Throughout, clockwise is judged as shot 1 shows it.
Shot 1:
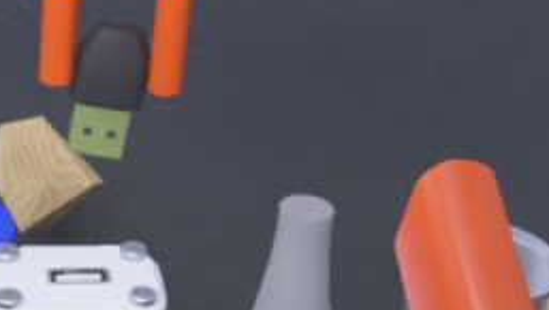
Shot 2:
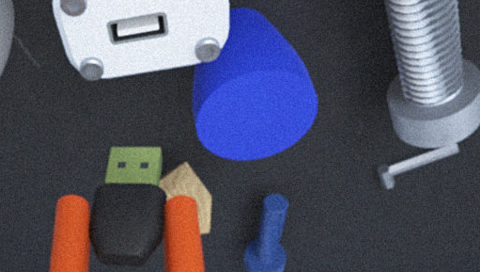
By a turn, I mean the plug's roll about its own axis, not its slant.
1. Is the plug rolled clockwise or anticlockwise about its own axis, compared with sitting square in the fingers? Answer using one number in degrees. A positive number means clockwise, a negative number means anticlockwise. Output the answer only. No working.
-7
